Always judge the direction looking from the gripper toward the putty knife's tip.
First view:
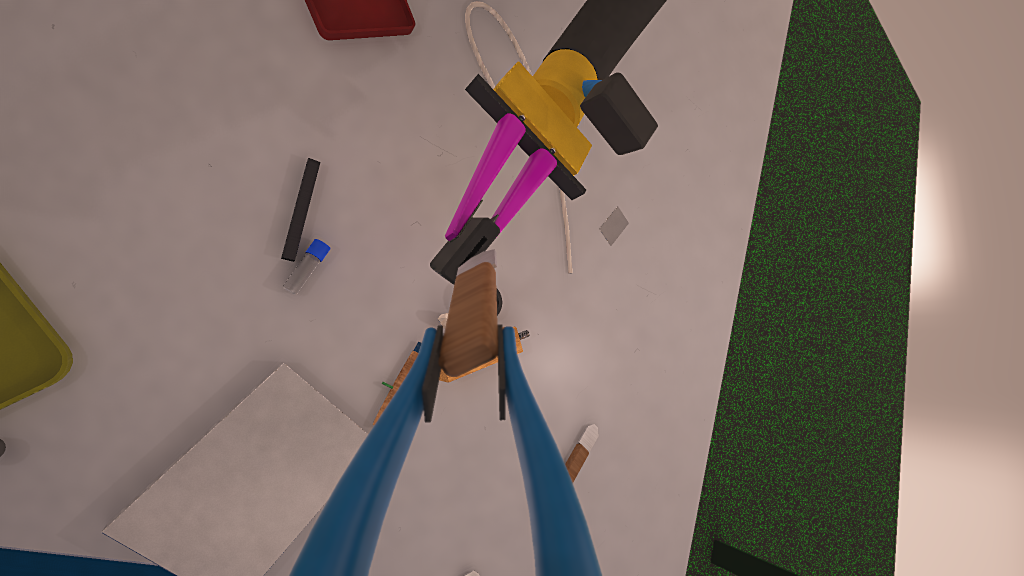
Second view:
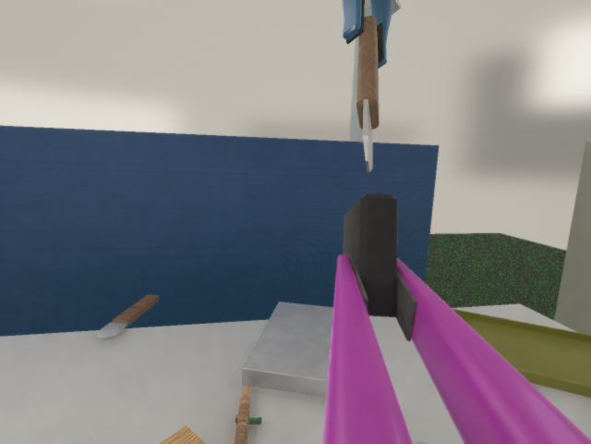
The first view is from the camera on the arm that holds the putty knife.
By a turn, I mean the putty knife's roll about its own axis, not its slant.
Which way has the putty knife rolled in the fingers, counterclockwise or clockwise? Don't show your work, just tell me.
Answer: counterclockwise

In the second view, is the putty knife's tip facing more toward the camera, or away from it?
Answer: toward

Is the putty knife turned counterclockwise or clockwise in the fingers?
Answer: counterclockwise
